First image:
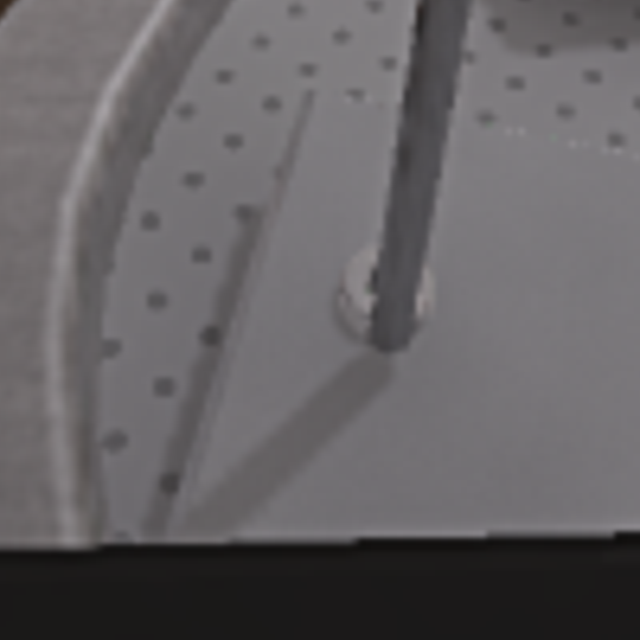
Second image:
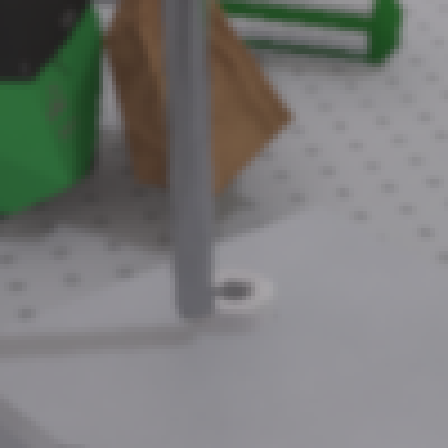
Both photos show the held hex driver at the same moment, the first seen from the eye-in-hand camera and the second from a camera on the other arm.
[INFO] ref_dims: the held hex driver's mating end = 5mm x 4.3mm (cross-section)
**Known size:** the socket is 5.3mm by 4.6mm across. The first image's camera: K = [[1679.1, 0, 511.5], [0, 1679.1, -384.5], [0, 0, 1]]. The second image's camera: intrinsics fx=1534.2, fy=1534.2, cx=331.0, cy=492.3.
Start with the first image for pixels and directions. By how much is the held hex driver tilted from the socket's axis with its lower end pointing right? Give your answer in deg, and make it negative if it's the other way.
0

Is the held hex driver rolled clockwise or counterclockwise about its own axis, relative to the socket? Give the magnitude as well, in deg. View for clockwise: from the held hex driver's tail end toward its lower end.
Hard to tell from this view: somewhere between 9 deg clockwise and 25 deg counterclockwise. I'd look again from closer, or from another side.

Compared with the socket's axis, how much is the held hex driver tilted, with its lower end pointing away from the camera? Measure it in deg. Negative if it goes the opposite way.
1

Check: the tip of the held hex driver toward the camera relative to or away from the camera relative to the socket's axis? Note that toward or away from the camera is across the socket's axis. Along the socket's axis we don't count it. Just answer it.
Toward
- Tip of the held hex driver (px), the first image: [388, 337]
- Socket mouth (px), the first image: [390, 281]
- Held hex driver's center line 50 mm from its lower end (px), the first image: [444, 6]
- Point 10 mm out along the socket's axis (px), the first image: [400, 221]
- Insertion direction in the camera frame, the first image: [-0.15, 0.85, 0.50]
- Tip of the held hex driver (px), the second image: [194, 310]
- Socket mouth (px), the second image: [233, 288]
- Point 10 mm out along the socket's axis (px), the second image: [234, 218]
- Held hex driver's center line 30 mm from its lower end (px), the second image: [187, 80]
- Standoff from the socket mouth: 0.2 mm
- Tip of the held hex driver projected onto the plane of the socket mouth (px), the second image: [194, 311]
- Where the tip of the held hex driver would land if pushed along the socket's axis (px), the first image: [388, 338]

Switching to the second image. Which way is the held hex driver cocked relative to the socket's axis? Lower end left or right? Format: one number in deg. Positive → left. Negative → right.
-1
